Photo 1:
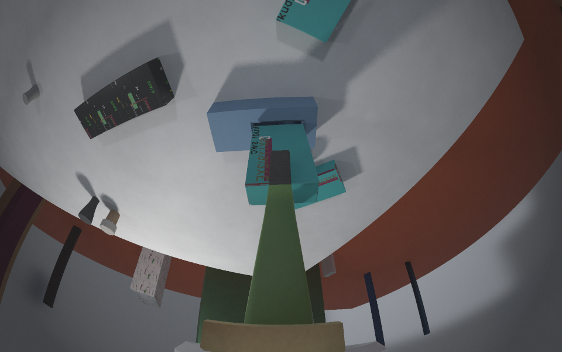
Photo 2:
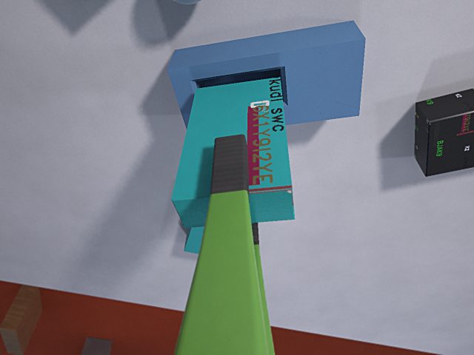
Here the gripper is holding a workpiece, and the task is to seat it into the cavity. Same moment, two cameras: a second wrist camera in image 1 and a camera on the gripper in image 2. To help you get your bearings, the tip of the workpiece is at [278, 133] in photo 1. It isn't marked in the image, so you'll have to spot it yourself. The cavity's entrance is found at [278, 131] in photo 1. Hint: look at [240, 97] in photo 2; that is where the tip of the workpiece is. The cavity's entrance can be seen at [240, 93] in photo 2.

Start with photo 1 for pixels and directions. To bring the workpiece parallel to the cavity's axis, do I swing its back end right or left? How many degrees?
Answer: Left, 1°

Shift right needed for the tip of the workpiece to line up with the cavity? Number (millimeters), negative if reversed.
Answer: 0

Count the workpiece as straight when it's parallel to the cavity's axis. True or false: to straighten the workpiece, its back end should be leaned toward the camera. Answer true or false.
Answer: false
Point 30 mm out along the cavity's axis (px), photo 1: [279, 152]
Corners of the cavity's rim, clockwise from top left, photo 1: [253, 124], [303, 121], [302, 139], [255, 141]
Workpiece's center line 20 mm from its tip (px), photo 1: [279, 146]
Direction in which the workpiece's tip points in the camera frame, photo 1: [-0.04, -0.65, 0.76]
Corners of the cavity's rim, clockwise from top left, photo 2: [194, 83], [280, 70], [283, 103], [203, 114]
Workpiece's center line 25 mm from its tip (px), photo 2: [238, 128]
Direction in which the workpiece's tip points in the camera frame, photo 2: [0.03, -0.71, 0.70]
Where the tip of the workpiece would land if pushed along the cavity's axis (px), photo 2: [240, 94]
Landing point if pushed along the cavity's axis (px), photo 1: [278, 131]

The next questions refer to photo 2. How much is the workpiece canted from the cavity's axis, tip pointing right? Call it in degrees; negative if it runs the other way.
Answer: 1

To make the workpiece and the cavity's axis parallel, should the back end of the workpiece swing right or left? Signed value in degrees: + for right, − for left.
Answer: 1
